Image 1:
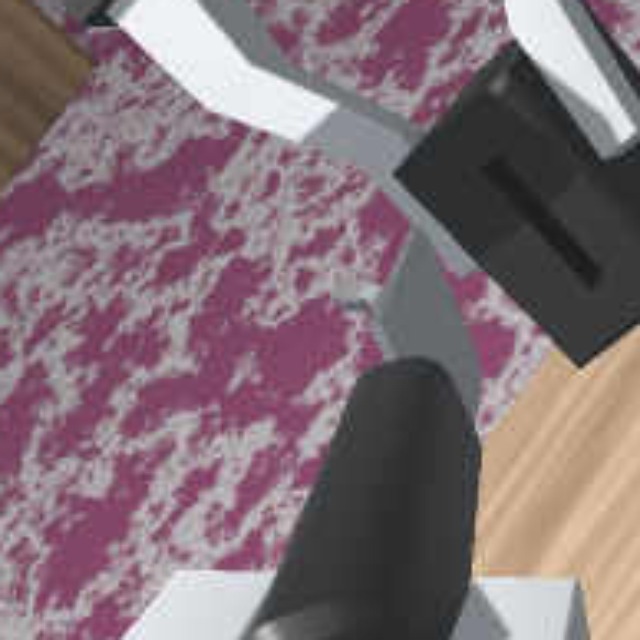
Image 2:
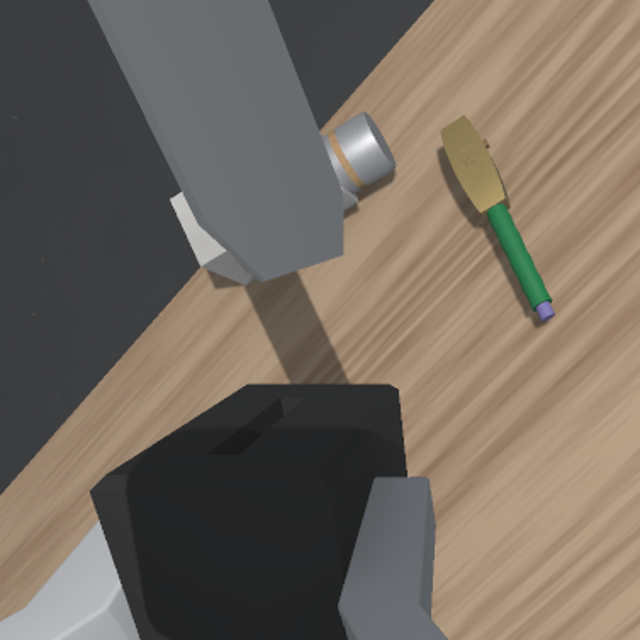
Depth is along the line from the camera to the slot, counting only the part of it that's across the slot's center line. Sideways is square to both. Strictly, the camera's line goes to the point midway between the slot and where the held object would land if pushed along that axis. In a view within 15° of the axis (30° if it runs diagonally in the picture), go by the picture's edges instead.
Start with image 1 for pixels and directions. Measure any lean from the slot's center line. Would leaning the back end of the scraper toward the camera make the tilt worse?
Yes

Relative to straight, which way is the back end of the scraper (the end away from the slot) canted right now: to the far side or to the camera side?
Camera side

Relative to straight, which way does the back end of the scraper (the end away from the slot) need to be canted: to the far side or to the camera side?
Far side

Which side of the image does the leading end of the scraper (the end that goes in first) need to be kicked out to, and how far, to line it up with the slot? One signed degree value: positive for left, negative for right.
-4°

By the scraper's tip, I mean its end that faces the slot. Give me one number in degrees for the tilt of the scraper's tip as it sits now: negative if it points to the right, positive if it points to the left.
+4°

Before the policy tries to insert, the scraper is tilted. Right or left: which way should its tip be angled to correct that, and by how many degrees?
Right, 4 degrees

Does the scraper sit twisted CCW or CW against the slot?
It sits twisted 24° CW.

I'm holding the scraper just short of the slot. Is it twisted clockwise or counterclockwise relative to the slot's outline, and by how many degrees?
Clockwise, 24 degrees.

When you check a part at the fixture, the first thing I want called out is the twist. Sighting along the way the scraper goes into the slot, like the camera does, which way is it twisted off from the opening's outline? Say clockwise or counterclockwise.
clockwise

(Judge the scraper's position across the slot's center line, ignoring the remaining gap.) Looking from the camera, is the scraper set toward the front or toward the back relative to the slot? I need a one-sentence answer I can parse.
It is set toward the back.

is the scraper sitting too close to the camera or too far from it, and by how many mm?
too far from the camera, 10.5 mm

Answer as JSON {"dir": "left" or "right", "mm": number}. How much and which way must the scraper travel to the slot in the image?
{"dir": "right", "mm": 9.0}

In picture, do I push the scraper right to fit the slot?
Yes
